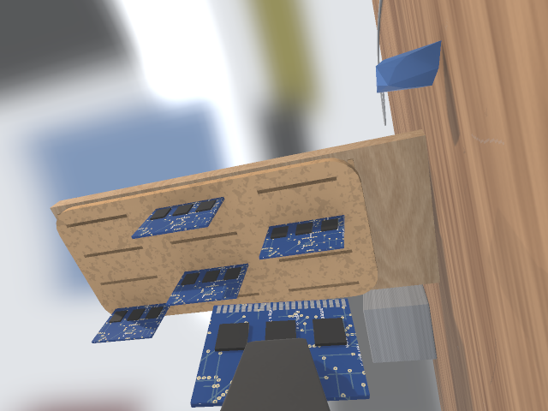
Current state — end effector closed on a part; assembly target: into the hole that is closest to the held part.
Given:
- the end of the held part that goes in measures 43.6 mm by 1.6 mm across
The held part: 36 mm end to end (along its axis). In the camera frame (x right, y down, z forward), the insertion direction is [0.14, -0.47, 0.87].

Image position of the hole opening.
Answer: [295, 185]
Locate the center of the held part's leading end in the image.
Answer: [280, 303]
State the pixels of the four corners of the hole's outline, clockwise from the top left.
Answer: [256, 190], [336, 176], [336, 180], [257, 194]
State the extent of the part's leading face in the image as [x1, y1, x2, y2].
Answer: [214, 298, 346, 308]
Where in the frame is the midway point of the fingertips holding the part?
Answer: [278, 355]
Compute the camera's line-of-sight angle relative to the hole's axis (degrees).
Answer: 26°
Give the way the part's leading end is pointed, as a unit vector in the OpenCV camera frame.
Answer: [-0.01, -0.44, 0.90]
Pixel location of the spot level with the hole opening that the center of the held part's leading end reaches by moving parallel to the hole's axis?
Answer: [306, 183]
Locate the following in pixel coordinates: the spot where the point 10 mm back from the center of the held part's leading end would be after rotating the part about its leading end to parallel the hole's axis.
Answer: [275, 326]
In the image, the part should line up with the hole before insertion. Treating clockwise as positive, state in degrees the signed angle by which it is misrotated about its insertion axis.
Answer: +11°
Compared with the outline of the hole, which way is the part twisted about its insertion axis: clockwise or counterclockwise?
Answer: It's twisted clockwise.
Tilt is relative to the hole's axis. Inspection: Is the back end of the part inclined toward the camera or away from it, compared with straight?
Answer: The back end is inclined 4° toward the camera.
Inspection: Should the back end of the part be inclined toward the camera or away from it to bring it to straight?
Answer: The back end should be inclined 4° away from the camera.
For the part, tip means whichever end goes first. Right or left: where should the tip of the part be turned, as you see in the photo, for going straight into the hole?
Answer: right
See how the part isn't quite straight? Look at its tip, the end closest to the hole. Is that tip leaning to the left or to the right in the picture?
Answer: Left
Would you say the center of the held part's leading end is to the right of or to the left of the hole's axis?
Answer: right
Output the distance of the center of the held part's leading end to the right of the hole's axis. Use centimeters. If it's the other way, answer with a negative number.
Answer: 0.5
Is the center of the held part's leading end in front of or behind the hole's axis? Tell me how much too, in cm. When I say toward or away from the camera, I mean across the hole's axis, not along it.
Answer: in front, 0.3 cm
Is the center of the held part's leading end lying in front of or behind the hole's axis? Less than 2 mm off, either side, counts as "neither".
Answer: in front
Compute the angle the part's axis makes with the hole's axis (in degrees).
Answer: 9°
